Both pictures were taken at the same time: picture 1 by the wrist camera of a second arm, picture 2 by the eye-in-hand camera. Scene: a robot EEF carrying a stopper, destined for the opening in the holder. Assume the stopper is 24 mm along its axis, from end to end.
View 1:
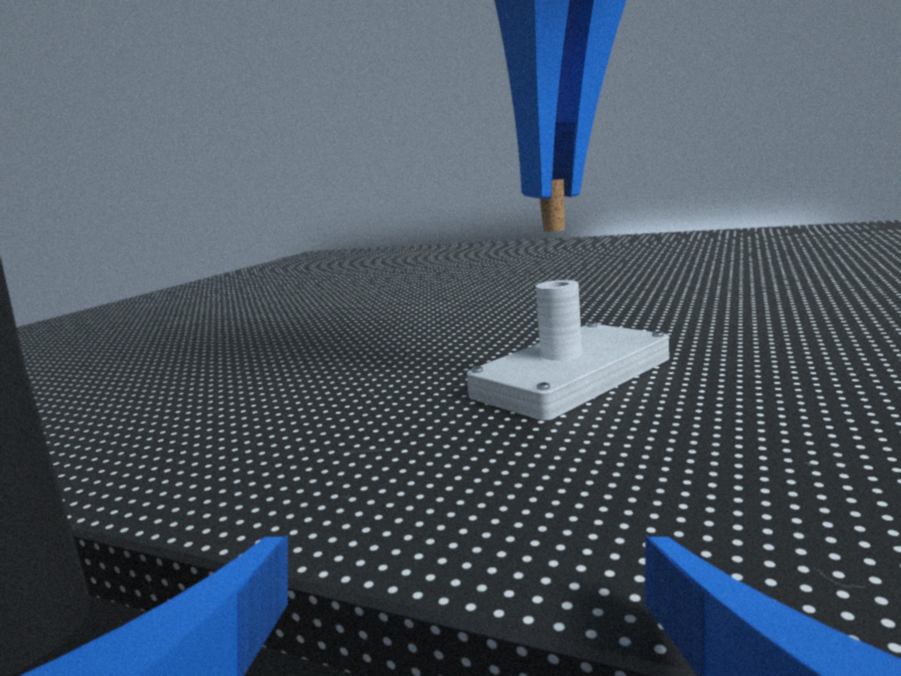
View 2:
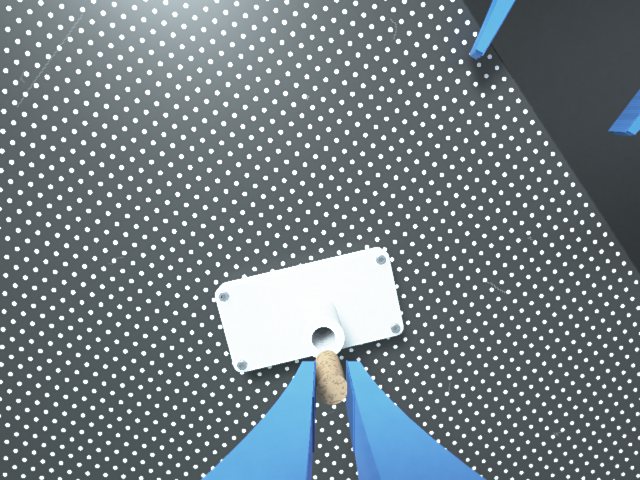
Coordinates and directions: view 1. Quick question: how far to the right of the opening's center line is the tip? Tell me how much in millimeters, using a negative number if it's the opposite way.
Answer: 0.2
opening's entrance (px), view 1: [556, 284]
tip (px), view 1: [554, 230]
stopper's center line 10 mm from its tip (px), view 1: [552, 210]
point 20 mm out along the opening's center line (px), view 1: [554, 245]
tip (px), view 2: [327, 361]
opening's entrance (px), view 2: [323, 338]
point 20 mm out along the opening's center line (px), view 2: [326, 354]
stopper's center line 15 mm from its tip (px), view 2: [330, 377]
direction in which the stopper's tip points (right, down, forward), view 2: [-0.06, -0.11, 0.99]
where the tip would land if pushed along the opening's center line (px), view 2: [323, 337]
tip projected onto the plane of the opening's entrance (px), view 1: [557, 284]
